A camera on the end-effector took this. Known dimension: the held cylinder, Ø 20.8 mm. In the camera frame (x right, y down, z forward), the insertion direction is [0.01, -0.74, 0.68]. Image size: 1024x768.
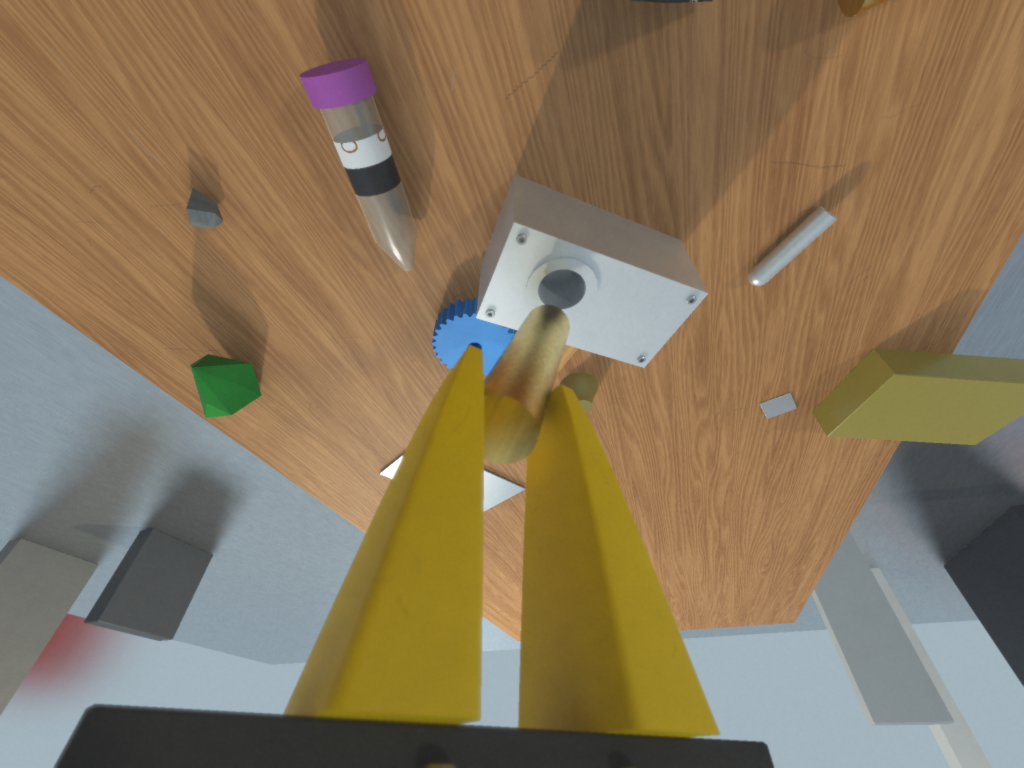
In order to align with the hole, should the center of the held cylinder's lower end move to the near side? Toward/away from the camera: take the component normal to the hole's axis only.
Yes

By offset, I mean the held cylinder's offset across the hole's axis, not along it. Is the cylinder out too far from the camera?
Yes

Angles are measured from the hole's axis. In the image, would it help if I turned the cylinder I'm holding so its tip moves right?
No

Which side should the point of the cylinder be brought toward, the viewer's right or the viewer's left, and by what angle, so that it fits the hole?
The viewer's left, 8°

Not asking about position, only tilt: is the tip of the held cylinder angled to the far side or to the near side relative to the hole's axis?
Far side

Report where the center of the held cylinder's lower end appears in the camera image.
[547, 326]

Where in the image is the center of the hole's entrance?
[561, 290]

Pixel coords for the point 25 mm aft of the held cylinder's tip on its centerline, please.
[538, 344]

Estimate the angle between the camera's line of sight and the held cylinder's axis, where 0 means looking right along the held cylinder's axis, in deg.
18

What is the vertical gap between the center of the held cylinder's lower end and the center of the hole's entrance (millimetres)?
11.9

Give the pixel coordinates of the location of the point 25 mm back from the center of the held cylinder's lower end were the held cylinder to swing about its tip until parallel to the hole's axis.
[550, 365]

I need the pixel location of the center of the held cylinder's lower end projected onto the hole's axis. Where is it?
[563, 306]

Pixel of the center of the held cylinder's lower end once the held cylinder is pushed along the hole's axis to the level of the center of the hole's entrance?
[546, 310]
